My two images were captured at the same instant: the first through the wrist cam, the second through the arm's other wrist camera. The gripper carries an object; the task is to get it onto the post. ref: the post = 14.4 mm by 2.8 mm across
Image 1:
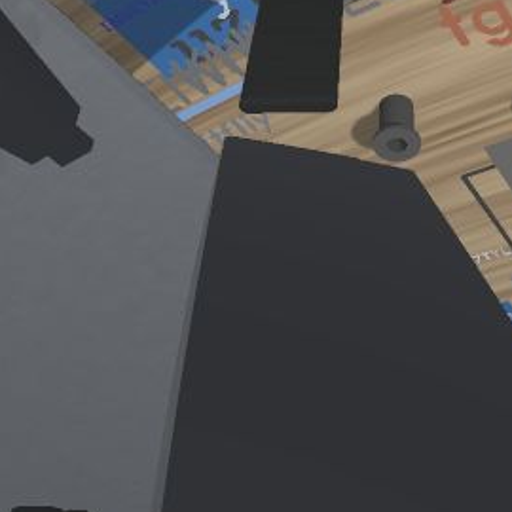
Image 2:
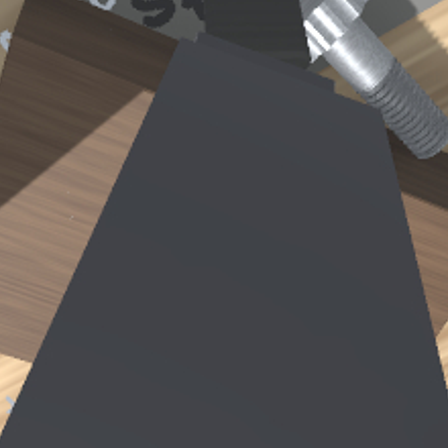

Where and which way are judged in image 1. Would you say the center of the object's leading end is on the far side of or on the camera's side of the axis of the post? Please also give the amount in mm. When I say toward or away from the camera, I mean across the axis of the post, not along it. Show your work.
Image 1: leading end at (290, 166), post at (287, 107)
Image 2: leading end at (258, 77), post at (259, 63)
Let g be the gap along the axis, d the offset away from image 1's camera, and s the offset to the right in image 1
s ≈ 1.4 mm
In image 1 it looks 8.2 mm out along the axis: 0.58 g + 0.82 d - 0.01 s = 8.2
In image 2 it looks 1.6 mm out along the axis: 0.47 g - 0.84 d - 0.29 s = 1.6
Solving: g = 9.8 mm, d = 3.1 mm
Final answer: 3.1 mm to the far side
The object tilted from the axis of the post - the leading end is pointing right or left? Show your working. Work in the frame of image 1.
Leading end at (290, 166)
50 mm back along its center line: (328, 432)
If it were straight, that would be at (262, 469)
The difference has a component of 60.4 px right
At about 9.76 px/mm, that's 60.4 / 9.76 = 6.2 mm
Its rear end leans asin(6.2 / 50) = 7° that way, so its leading end points left
Final answer: Left
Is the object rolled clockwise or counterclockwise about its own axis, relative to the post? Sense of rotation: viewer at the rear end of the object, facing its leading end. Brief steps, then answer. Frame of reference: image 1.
Across its leading end, its midline runs from (225, 156) to (354, 177)
Matched to the post, that would run from (224, 173) to (357, 161)
So it's rolled about 18° clockwise
Final answer: Clockwise
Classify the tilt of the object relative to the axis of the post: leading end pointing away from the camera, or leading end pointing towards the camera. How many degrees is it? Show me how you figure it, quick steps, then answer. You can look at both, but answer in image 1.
If it were straight, the object would be seen about 39° from end-on
It's seen about 32° from end-on
Its rear end leans 39 - 32 = 7° towards the camera, so its leading end points away from the camera
Final answer: 7° away
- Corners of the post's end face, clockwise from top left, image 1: (243, 104), (331, 103), (332, 111), (244, 112)
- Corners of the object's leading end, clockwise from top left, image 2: (198, 28), (337, 79), (314, 122), (181, 75)
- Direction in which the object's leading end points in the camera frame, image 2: [0.13, -0.83, 0.54]
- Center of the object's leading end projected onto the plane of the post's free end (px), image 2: (253, 40)
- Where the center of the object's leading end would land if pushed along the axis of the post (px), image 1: (295, 125)
